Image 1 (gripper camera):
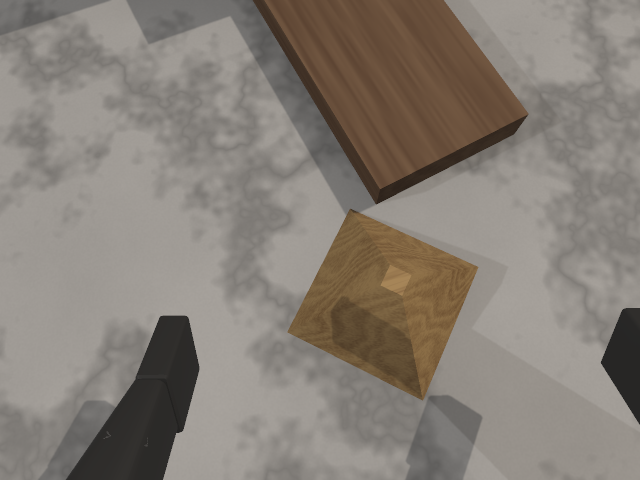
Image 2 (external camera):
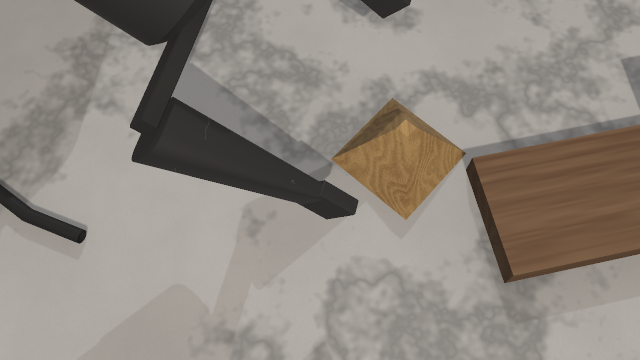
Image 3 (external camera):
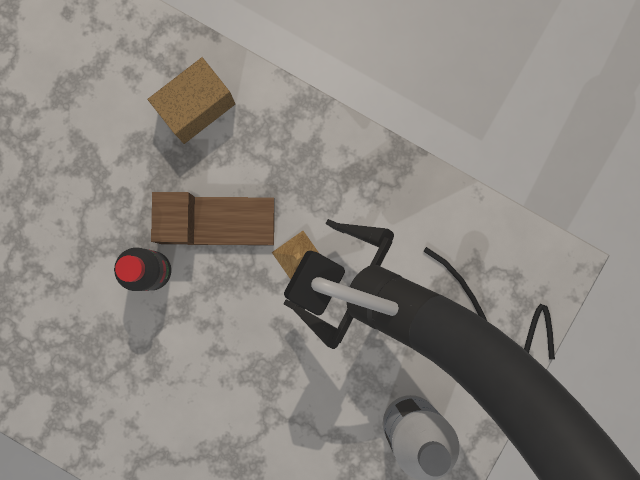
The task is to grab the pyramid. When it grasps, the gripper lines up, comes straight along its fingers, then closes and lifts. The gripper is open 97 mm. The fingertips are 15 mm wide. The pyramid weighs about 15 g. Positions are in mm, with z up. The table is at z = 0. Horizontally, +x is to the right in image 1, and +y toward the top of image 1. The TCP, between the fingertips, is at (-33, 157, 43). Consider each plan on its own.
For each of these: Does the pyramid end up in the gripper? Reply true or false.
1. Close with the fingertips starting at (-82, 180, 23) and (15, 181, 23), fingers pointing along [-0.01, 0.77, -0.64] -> false
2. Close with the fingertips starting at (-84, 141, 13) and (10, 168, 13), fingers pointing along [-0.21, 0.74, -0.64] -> false
